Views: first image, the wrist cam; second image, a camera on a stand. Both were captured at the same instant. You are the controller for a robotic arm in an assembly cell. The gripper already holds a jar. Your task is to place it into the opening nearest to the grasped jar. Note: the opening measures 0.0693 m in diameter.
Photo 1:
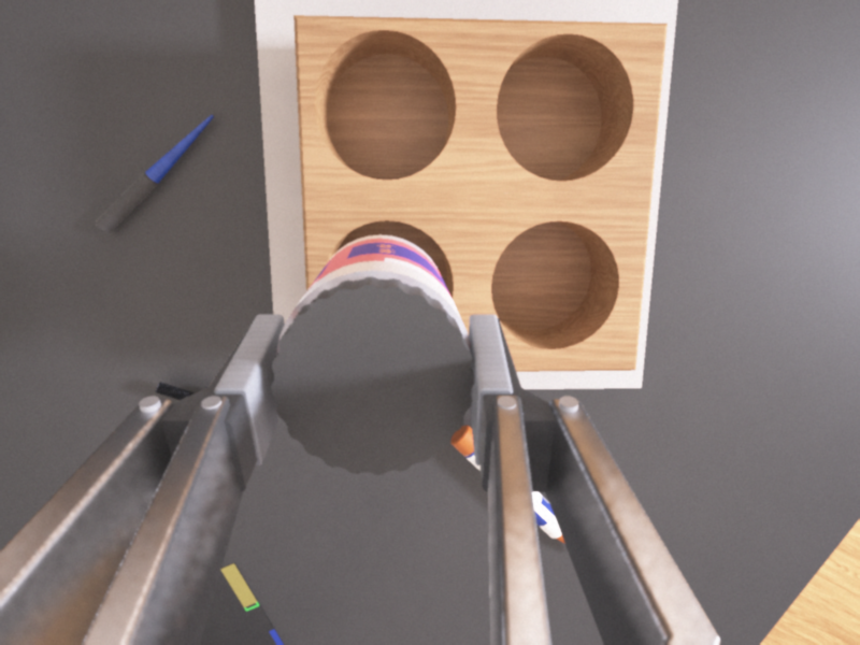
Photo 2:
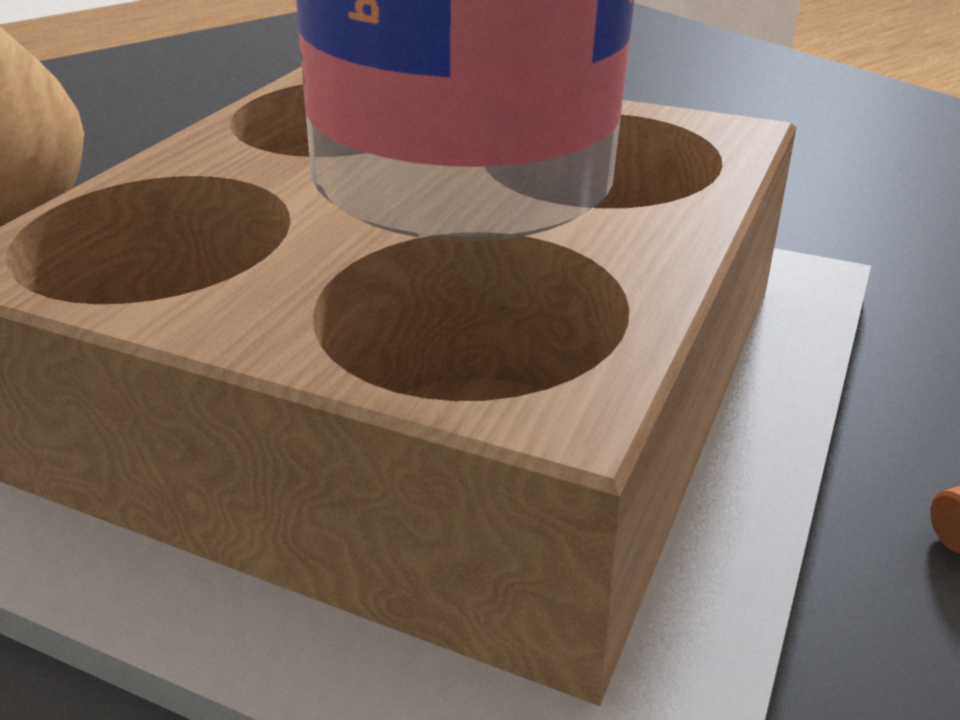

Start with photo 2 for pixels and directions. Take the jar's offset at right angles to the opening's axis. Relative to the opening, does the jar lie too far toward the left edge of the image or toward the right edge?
It lies too far toward the left edge.

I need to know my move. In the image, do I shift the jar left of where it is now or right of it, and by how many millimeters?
Right of it, 1.0 mm

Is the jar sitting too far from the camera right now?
No

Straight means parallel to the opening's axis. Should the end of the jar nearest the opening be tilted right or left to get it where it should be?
right

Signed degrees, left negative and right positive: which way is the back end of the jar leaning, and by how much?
+3°
